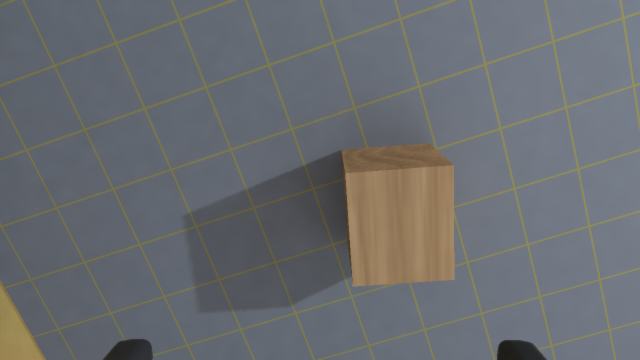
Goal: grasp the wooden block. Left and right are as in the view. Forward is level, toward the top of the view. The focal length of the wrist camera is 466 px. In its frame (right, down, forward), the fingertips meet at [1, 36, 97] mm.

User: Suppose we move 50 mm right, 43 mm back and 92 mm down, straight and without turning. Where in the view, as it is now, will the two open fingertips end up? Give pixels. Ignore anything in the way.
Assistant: [357, 303] and [528, 303]

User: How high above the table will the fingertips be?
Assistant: 50 mm

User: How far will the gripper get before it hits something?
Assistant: All the way

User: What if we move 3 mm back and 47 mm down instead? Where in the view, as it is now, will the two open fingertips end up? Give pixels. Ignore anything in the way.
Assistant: [207, 263] and [442, 263]

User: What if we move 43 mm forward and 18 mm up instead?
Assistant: [80, 177] and [572, 176]
